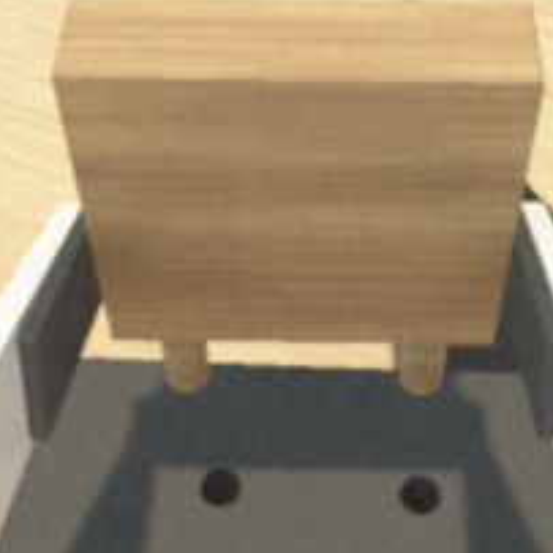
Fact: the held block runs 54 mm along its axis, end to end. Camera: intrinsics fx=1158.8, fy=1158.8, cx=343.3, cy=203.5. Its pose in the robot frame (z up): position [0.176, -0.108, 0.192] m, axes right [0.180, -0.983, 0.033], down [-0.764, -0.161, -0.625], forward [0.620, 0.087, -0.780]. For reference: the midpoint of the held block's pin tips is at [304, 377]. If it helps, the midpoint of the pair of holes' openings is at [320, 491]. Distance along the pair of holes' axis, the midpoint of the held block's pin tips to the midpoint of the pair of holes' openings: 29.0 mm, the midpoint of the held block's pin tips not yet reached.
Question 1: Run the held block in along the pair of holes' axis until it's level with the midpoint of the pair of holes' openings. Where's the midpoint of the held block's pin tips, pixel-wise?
[303, 482]
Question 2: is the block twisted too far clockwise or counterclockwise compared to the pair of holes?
counterclockwise
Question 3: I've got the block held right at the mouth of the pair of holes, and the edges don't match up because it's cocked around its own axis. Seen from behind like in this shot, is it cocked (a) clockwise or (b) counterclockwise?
b
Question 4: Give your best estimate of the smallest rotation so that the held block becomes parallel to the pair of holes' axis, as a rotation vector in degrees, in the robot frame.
[1, -2, 0]
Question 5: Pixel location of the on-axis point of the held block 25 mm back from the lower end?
[303, 247]
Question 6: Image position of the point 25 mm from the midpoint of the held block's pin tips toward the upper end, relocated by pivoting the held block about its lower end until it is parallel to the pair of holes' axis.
[306, 255]
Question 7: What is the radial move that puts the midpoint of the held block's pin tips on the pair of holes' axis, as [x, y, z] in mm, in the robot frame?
[-0.8, -2.6, 0.0]
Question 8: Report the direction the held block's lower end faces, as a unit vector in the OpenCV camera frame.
[-0.02, 0.66, 0.75]
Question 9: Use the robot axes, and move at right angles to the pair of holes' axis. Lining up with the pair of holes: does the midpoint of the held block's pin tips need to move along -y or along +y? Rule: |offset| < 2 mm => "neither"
-y
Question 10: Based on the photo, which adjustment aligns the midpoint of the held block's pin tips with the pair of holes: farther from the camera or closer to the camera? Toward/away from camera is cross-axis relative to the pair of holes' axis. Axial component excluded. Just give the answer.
closer
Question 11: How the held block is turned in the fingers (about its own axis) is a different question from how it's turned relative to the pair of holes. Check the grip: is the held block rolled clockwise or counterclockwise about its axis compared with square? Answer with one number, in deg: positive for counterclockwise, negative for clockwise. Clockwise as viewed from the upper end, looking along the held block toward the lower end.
0.1
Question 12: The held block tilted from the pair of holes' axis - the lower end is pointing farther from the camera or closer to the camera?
closer
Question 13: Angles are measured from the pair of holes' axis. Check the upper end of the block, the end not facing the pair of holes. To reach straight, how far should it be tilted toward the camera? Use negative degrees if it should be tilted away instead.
2.3°
